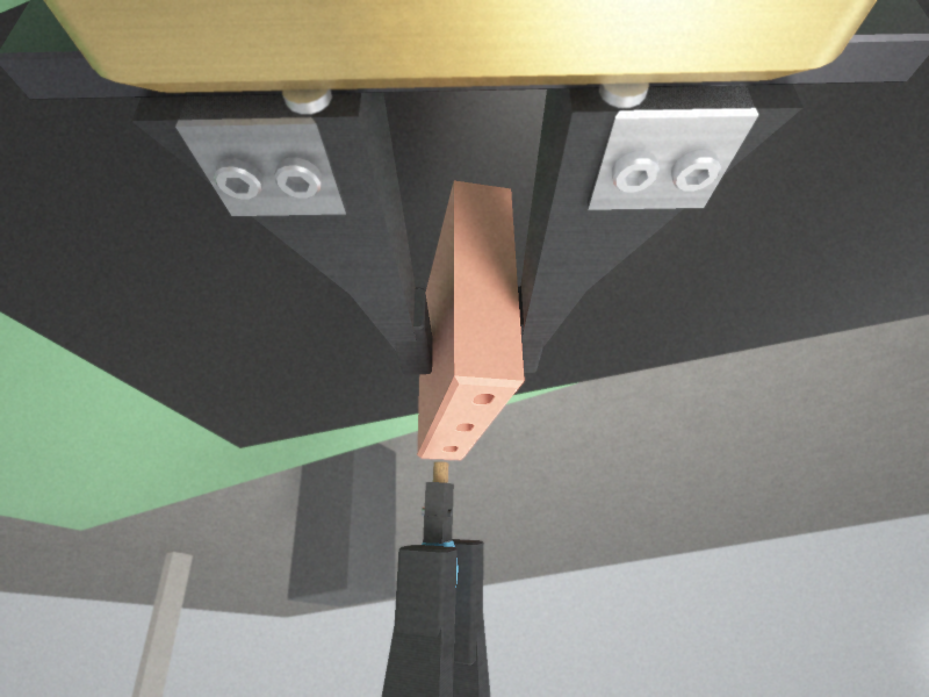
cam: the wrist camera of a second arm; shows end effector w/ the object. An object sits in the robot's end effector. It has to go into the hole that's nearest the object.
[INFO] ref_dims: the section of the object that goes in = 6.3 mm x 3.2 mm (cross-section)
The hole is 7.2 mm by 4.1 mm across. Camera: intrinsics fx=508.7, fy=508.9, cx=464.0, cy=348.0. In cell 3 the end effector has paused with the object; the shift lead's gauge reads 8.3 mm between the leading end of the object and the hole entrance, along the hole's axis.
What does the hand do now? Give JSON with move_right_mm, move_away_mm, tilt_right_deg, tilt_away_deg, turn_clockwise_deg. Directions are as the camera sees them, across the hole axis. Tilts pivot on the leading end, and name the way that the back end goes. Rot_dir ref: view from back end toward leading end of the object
{"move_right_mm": 6.0, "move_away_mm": -2.6, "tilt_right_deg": 2, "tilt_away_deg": -10, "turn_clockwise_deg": 21}

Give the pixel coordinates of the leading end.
(441, 462)

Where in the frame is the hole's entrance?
(464, 428)

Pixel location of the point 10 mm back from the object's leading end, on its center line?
(439, 503)

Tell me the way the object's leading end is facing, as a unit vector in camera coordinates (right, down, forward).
[0.03, -0.96, 0.28]

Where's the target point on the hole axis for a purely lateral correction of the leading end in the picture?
(464, 459)

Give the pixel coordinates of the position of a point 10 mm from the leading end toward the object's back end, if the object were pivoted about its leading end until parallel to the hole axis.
(440, 502)

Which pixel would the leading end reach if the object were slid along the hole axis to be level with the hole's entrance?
(441, 431)
